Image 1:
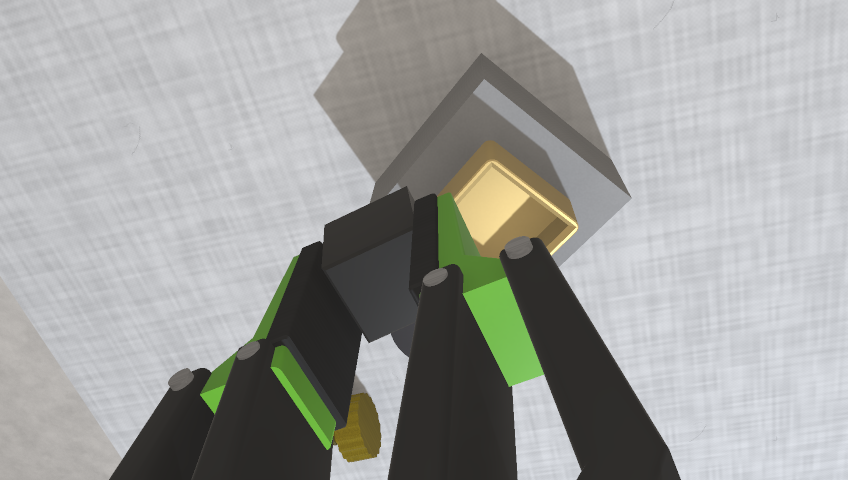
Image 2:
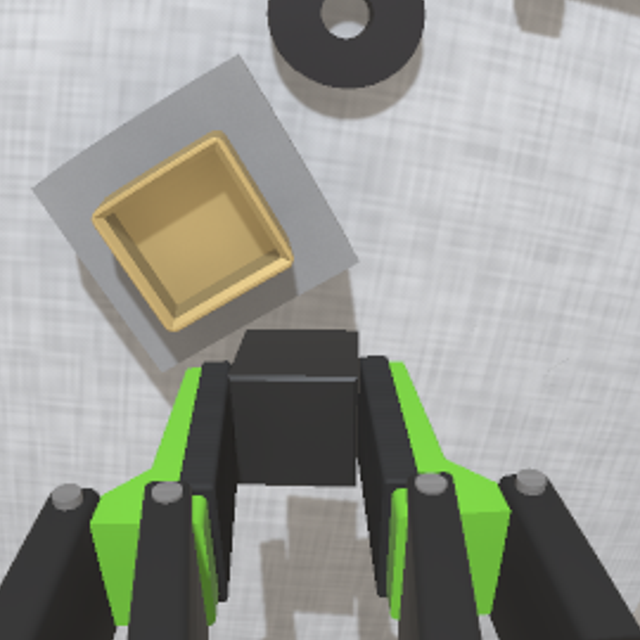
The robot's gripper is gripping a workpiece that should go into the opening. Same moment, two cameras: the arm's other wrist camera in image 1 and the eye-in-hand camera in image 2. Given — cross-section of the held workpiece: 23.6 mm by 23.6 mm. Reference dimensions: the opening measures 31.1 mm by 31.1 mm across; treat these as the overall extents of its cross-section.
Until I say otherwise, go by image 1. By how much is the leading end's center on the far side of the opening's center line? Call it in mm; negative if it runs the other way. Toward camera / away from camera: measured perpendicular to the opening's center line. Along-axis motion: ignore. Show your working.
Image 1: leading end at (385, 240), opening at (497, 234)
Image 2: leading end at (304, 379), opening at (192, 238)
Let g be the gap along the axis, d the offset away from image 1's camera, and s the offset to the right in image 1
s ≈ -31.9 mm
In image 1 it looks -1.2 mm out along the axis: 0.48 g + 0.86 d + 0.14 s = -1.2
In image 2 it looks 24.6 mm out along the axis: 0.27 g - 0.95 d - 0.16 s = 24.6
Solving: g = 28.9 mm, d = -12.3 mm
So: -12.3
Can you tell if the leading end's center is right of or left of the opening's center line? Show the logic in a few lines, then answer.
Leading end at (385, 240), opening at (497, 234)
Gap along the axis ≈ 28.9 mm
Pushed straight in, it lands at (395, 194)
Its miss has a component of 103.9 px left
Scale that way ≈ 3.25 px/mm
Offset = 103.9 / 3.25 = 32.0 mm
So: Left
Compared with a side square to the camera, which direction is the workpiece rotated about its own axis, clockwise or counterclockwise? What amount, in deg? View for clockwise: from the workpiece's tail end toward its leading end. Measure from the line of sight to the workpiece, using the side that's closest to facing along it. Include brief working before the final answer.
Across its leading end, its midline runs from (348, 258) to (423, 223)
Square to the camera, that would run from (343, 245) to (427, 235)
So it's rolled about 20° counterclockwise
So: Counterclockwise, 20 degrees
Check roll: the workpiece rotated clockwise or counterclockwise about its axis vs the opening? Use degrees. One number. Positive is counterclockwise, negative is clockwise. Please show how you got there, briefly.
Across its leading end, its midline runs from (348, 258) to (423, 223)
Matched to the opening, that would run from (361, 271) to (410, 209)
So it's rolled about 28° clockwise
So: -28
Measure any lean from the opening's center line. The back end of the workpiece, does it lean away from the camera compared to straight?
No
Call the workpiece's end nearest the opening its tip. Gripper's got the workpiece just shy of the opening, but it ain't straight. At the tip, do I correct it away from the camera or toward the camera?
Toward
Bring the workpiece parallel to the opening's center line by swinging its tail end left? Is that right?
Yes
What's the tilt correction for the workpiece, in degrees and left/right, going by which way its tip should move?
9° right
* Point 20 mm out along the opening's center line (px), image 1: (500, 267)
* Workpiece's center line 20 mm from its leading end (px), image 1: (390, 278)
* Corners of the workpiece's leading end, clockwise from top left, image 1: (328, 224), (405, 188), (440, 256), (367, 289)
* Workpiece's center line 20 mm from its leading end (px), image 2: (295, 423)
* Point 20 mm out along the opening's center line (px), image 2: (187, 263)
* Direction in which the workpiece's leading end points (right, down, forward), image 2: [0.10, -0.48, 0.87]
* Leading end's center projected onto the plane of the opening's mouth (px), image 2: (294, 329)
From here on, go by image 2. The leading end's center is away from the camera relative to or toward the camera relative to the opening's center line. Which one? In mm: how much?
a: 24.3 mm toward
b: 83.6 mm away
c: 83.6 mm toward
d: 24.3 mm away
d
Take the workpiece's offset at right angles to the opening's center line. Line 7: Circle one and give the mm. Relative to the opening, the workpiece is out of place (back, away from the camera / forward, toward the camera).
Back, away from the camera, 24.3 mm
